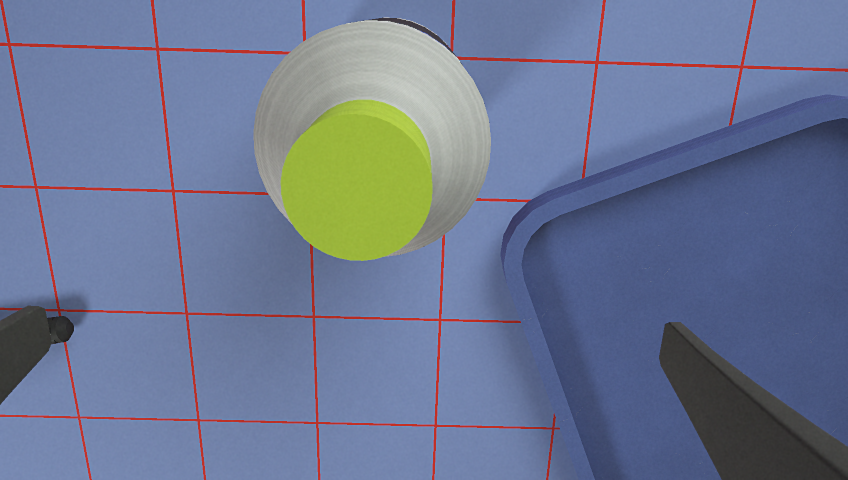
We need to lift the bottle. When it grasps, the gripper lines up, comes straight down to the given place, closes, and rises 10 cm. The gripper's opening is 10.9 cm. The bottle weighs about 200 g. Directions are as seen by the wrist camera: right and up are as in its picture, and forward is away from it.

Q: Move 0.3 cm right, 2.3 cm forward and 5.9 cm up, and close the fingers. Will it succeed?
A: No

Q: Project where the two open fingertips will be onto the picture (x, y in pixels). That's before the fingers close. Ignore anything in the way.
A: (126, 31) and (636, 47)

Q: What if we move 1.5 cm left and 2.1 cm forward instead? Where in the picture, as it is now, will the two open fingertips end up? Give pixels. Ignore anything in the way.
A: (35, 312) and (553, 325)

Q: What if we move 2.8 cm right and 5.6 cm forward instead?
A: (277, 297) and (686, 307)

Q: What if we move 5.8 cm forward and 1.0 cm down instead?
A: (177, 335) and (581, 345)

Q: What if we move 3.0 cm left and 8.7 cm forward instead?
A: (117, 288) and (462, 297)

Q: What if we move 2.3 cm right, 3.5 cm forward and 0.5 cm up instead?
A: (237, 282) and (702, 294)

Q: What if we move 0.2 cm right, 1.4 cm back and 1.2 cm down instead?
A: (7, 413) and (709, 429)

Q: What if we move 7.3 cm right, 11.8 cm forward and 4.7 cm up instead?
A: (442, 151) and (739, 160)
